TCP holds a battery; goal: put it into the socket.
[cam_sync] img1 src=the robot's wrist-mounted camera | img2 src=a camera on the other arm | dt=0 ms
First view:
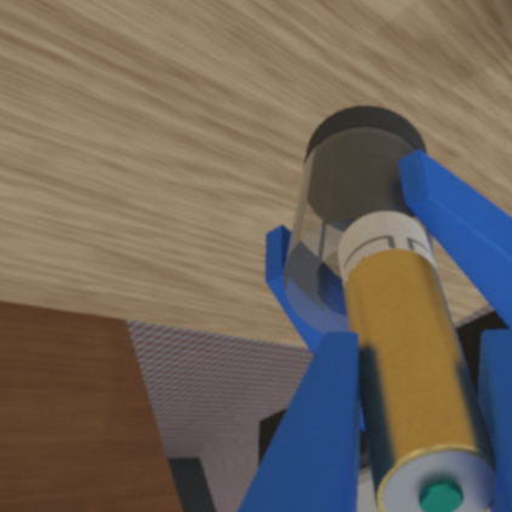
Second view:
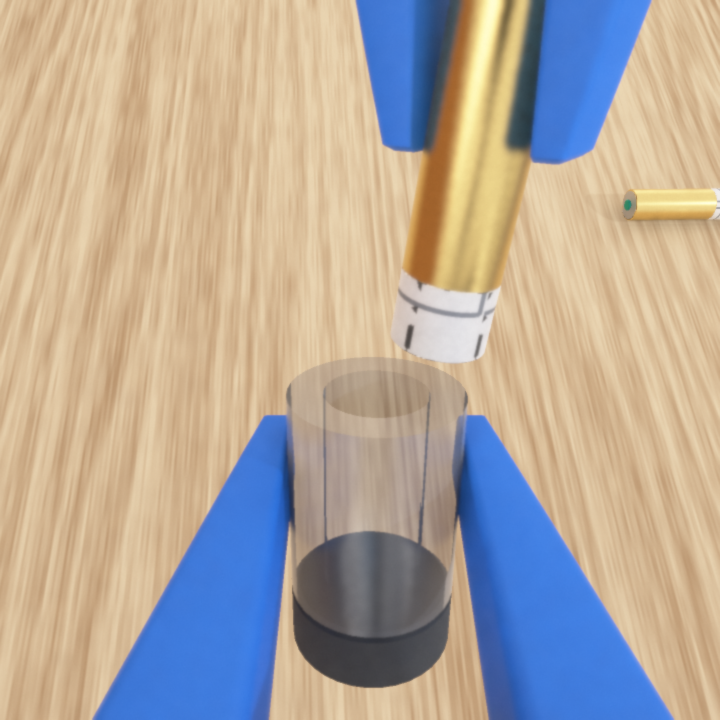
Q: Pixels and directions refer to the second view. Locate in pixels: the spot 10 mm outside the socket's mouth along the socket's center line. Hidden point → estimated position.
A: [378, 327]
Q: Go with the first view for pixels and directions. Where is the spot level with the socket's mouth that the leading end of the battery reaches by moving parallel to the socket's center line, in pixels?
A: [383, 231]
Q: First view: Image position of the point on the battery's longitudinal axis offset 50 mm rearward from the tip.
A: [439, 493]
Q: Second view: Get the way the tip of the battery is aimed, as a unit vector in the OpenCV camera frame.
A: [-0.14, 0.88, 0.45]
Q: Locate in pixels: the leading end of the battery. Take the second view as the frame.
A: [437, 342]
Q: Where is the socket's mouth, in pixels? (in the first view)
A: [360, 283]
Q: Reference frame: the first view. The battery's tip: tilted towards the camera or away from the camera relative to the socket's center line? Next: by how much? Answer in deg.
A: Away, 2 deg
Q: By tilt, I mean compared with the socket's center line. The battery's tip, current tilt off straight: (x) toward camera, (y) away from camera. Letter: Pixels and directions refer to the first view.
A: y
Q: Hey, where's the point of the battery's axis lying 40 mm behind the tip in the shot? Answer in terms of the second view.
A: [498, 54]
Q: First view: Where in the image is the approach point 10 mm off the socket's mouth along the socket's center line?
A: [358, 320]
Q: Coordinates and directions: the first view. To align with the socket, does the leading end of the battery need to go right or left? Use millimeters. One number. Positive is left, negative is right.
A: 4
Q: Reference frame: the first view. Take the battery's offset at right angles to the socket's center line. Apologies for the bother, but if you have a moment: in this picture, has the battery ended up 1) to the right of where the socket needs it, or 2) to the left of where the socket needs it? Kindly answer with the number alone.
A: 1
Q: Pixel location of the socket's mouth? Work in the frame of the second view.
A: [376, 392]
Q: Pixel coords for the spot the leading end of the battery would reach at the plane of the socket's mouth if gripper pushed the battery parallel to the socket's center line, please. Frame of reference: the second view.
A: [435, 373]
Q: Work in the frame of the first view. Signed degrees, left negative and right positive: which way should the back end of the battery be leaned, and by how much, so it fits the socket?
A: -8°
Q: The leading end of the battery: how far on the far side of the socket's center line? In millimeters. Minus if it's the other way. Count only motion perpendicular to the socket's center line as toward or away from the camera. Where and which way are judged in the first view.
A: -11
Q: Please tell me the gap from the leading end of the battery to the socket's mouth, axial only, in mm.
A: 5 mm
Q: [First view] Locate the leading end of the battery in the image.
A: [382, 248]
